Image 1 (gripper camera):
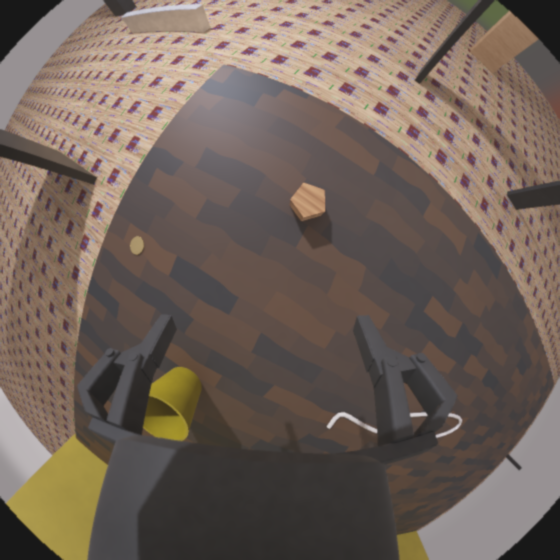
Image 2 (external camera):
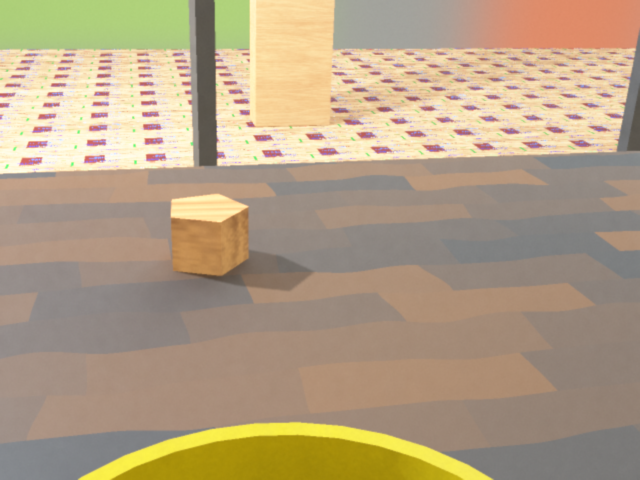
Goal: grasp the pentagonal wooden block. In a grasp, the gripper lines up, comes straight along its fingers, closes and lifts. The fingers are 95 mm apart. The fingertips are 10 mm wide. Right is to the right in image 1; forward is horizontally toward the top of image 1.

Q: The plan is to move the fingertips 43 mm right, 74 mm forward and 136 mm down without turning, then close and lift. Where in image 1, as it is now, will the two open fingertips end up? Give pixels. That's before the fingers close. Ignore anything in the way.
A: (267, 219) and (352, 220)

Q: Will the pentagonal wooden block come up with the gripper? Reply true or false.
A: false
